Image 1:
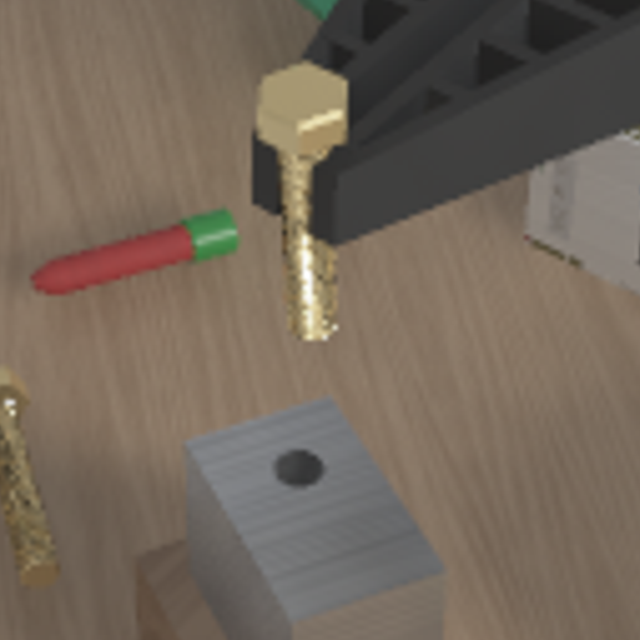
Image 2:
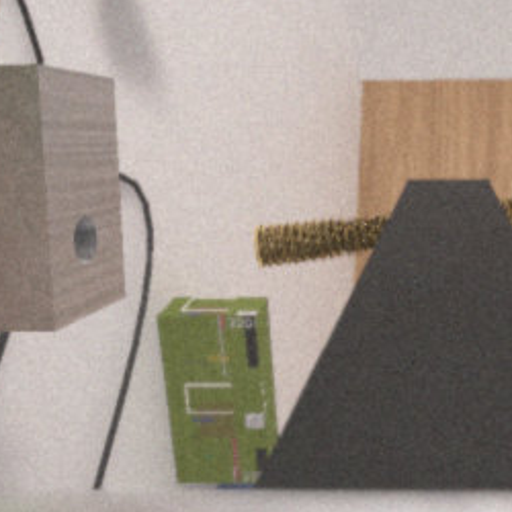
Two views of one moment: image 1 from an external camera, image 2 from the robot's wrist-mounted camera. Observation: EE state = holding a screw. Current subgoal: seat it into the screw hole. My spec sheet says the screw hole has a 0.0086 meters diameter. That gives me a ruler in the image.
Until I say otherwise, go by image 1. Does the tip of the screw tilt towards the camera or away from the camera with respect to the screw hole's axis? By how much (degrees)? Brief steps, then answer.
Tip at [311, 323]
50 mm back along its center line: [303, 105]
If it were straight, that would be at [315, 76]
The difference has a component of 27.1 px towards the camera
At about 4.21 px/mm, that's 27.1 / 4.21 = 6.4 mm
Its tail end leans asin(6.4 / 50) = 7° that way, so its tip points away from the camera
Answer: away, 7 degrees

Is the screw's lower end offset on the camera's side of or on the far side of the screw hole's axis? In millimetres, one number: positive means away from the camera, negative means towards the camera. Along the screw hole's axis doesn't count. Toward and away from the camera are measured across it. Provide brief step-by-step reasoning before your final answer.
Image 1: tip at [311, 323], screw hole at [299, 468]
Image 2: tip at [257, 247], screw hole at [85, 240]
Let g be the gap along the axis, d the offset away from image 1's camera, and s the offset to the right in image 1
s ≈ 1.7 mm
In image 1 it looks 23.2 mm out along the axis: 0.69 g + 0.73 d = 23.2
In image 2 it looks 27.5 mm out along the axis: 0.9 g - 0.14 d - 0.42 s = 27.5
Solving: g = 31.6 mm, d = 1.9 mm
Answer: +1.9

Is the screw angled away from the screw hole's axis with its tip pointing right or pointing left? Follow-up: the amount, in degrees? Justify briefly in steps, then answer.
Tip at [311, 323]
50 mm back along its center line: [303, 105]
If it were straight, that would be at [315, 76]
The difference has a component of 11.4 px left
At about 6.92 px/mm, that's 11.4 / 6.92 = 1.6 mm
Its tail end leans asin(1.6 / 50) = 2° that way, so its tip points right
Answer: right, 2 degrees

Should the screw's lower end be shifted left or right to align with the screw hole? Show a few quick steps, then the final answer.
Tip at [311, 323], screw hole at [299, 468]
Gap along the axis ≈ 31.7 mm
Pushed straight in, it lands at [309, 460]
Its miss has a component of 10.2 px right
Scale that way ≈ 6.0 px/mm
Offset = 10.2 / 6.0 = 1.7 mm
Answer: left
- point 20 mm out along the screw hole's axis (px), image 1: [299, 384]
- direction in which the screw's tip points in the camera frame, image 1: [0.10, 0.66, 0.75]
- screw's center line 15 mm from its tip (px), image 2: [342, 237]
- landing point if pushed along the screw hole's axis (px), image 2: [79, 247]
